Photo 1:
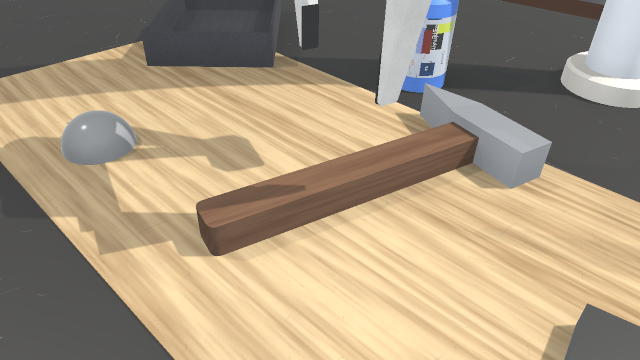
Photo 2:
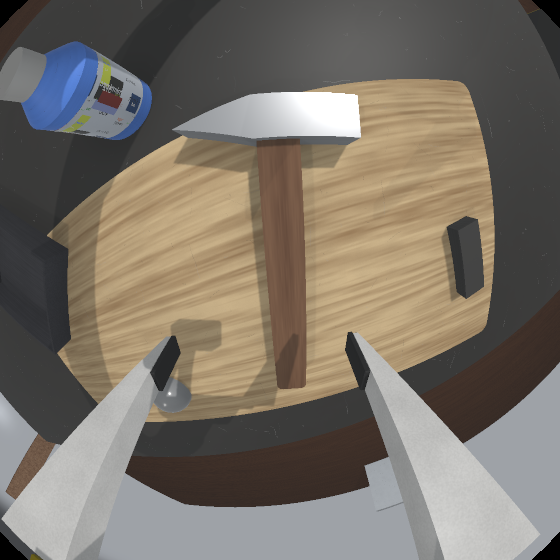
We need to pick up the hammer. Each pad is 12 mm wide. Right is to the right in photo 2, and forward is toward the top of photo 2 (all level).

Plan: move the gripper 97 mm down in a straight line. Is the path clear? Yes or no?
No
